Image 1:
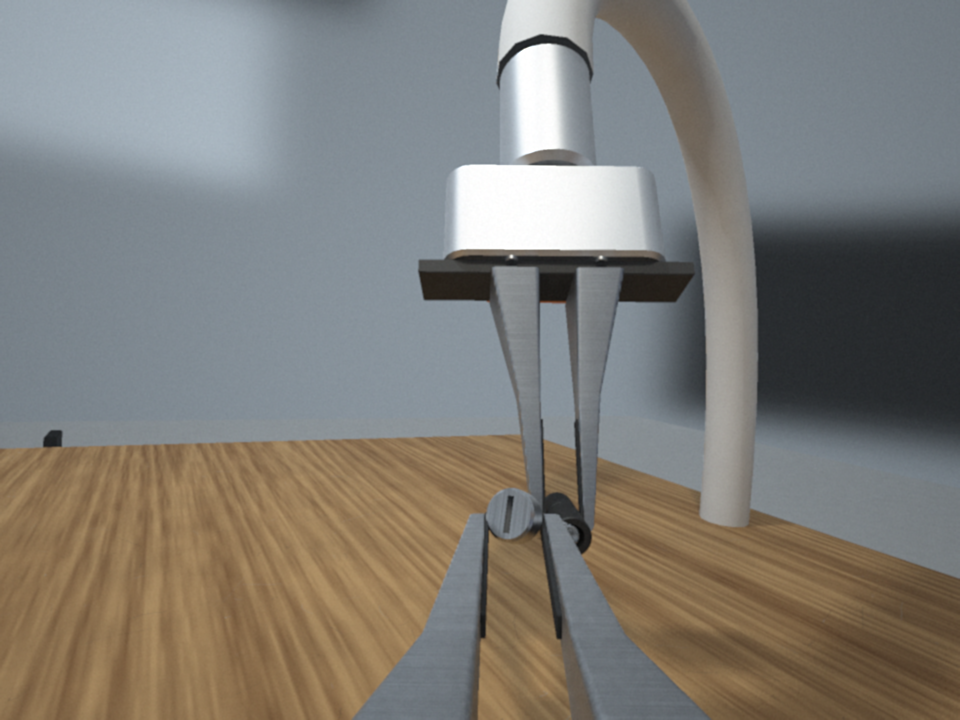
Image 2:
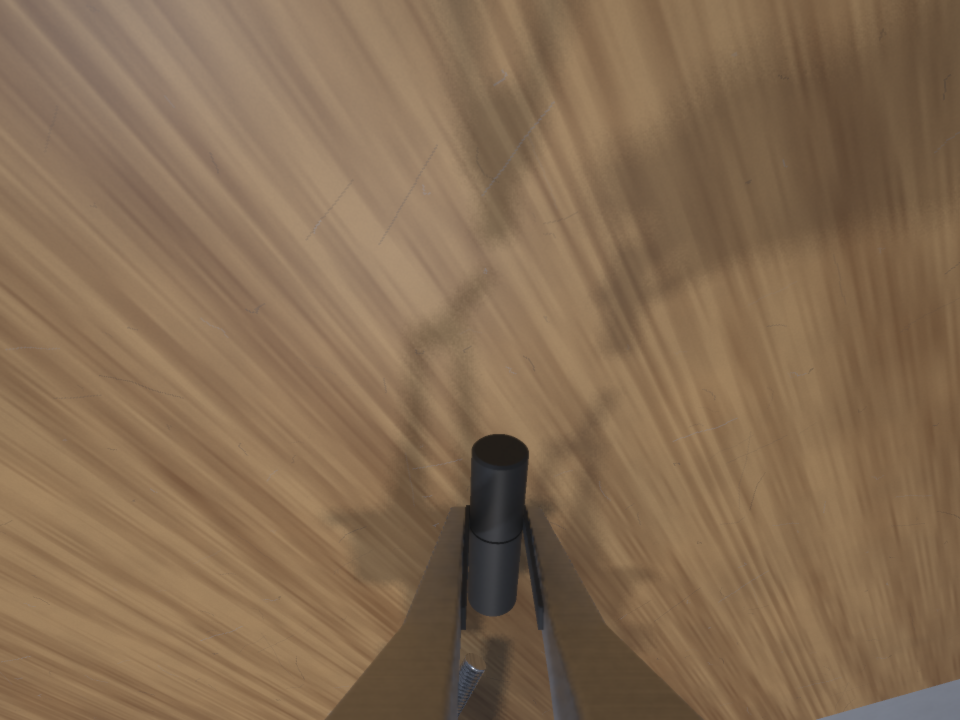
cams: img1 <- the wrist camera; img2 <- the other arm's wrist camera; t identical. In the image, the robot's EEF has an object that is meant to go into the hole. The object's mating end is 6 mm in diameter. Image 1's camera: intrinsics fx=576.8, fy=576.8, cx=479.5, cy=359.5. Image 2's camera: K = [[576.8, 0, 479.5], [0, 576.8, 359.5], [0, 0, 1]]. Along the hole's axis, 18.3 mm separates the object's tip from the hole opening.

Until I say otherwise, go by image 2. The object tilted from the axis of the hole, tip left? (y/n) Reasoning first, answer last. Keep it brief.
Tip at [476, 661]
10 mm back along its center line: [457, 693]
If it were straight, that would be at [475, 685]
The difference has a component of 16.7 px left
At about 3.93 px/mm, that's 16.7 / 3.93 = 4.2 mm
Its rear end leans asin(4.2 / 10) = 25° that way, so its tip points right
Answer: no
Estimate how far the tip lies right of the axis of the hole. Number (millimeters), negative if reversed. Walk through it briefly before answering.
Tip at [476, 661], hole at [492, 596]
Gap along the axis ≈ 18.3 mm
Pushed straight in, it lands at [478, 612]
Its miss has a component of 12.9 px left
Scale that way ≈ 4.22 px/mm
Offset = 12.9 / 4.22 = 3.1 mm
Answer: -3.1
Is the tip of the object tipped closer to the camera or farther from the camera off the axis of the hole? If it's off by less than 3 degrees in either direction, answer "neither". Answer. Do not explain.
farther
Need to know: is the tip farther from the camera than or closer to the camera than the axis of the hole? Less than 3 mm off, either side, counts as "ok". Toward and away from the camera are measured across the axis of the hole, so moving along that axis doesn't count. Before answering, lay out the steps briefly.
Image 2: tip at [476, 661], hole at [492, 596]
Image 1: tip at [568, 535], hole at [572, 537]
Let g be the gap along the axis, d the offset away from image 2's camera, and s the offset to the right in image 2
s ≈ -3.1 mm
In image 2 it looks 15.3 mm out along the axis: 0.63 g - 0.78 d - 0.01 s = 15.3
In image 1 it looks -0.7 mm out along the axis: 0.26 g + 0.87 d + 0.41 s = -0.7
Solving: g = 18.3 mm, d = -4.8 mm
Answer: closer
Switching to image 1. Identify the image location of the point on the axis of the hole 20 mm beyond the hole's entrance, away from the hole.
[581, 556]
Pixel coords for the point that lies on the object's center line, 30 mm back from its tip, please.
[522, 519]
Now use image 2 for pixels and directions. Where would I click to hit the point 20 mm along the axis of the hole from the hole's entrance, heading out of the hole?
[489, 648]
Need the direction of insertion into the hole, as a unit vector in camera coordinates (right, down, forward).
[0.03, -0.87, -0.49]
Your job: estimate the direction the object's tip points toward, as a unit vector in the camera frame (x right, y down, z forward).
[0.47, -0.88, -0.13]
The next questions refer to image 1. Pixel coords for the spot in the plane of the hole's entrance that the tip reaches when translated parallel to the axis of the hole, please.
[560, 520]
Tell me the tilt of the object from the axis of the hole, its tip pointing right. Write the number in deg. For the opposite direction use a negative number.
26
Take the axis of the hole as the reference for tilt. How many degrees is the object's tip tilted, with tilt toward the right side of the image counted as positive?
26°
